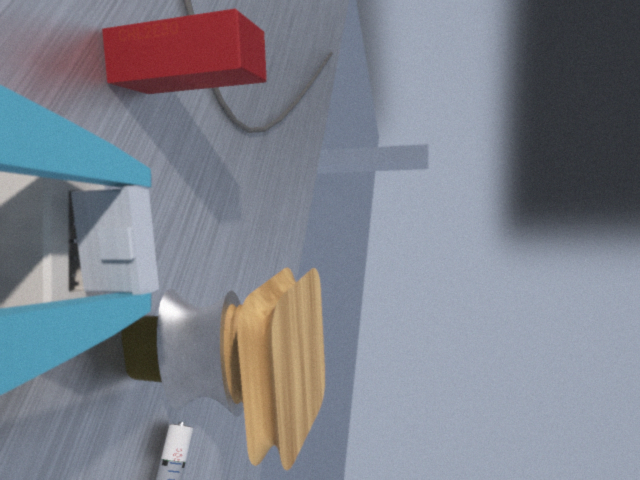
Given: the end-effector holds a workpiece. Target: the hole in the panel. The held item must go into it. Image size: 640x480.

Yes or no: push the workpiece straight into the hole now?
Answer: No. Twist the workpiece 10° clockwise, as seen from its rear end. Then slide it straight in.
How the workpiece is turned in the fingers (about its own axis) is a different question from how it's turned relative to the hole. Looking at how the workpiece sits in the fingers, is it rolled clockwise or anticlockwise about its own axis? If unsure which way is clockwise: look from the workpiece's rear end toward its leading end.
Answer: Anticlockwise
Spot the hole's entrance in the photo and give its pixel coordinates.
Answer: (80, 241)
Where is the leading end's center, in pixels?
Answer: (87, 240)
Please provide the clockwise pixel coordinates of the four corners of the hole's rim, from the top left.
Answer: (68, 189), (91, 192), (91, 289), (68, 292)
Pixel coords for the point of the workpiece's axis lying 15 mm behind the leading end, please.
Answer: (140, 240)
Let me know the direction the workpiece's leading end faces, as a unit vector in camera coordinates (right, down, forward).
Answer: [-0.96, 0.00, 0.27]
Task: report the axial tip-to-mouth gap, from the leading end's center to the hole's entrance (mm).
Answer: 2.0 mm
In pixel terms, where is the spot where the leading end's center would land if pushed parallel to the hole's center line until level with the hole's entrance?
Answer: (80, 240)
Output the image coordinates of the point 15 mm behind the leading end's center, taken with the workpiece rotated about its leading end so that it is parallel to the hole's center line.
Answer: (140, 240)
